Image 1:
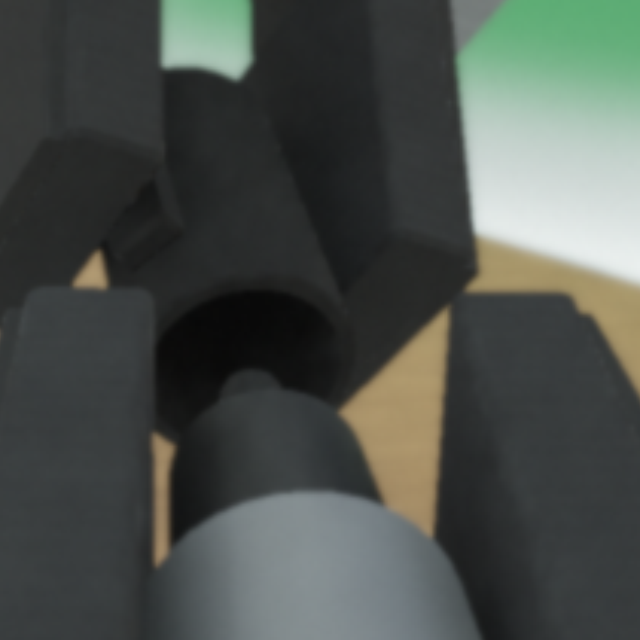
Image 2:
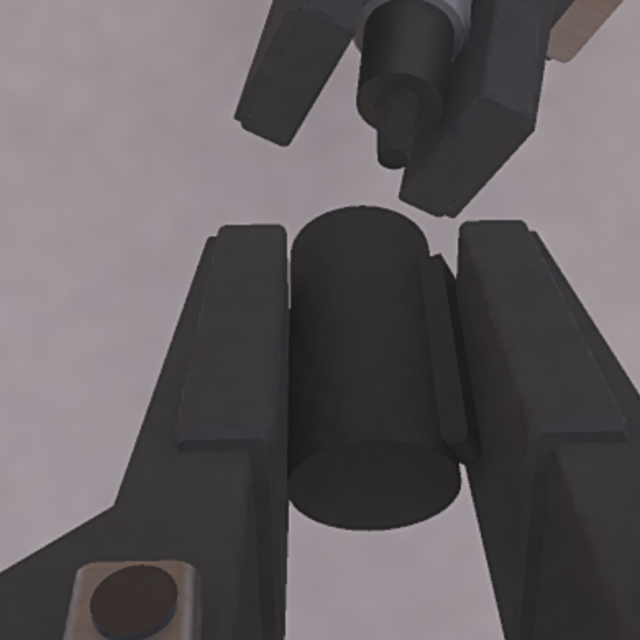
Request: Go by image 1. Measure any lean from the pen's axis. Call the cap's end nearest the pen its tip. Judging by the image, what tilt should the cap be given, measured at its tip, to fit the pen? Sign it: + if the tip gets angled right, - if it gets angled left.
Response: -4°
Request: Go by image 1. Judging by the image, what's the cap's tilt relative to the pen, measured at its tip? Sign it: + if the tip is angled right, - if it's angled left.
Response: 4°
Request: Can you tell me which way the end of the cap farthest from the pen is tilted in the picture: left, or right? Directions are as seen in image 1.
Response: Left
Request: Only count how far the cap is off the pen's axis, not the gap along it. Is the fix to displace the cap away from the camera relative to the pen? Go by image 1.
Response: No
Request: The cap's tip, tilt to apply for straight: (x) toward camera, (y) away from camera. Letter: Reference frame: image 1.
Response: x
